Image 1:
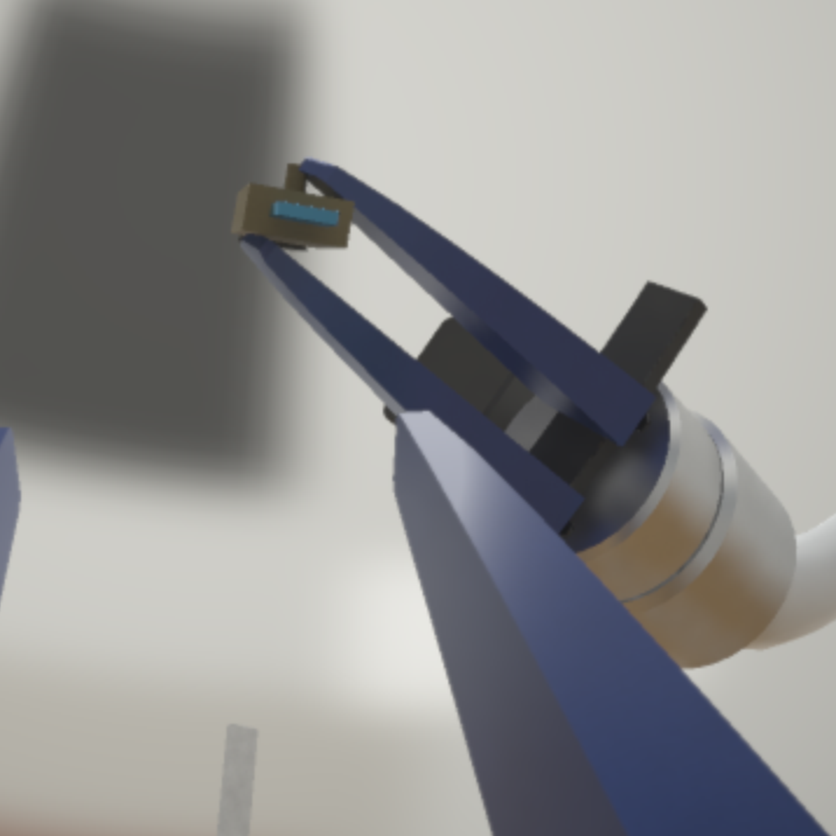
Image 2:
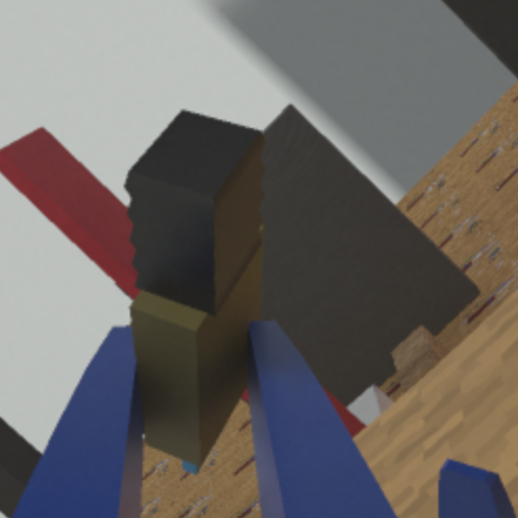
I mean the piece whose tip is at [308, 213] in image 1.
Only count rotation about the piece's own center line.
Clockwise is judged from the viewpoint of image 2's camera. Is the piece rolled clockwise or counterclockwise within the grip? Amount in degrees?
28 deg clockwise
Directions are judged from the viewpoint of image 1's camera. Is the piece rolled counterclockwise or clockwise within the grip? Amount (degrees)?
28 deg counterclockwise
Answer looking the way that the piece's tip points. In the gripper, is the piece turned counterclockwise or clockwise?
Clockwise
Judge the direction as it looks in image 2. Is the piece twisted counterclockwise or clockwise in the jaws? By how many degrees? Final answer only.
28 deg clockwise
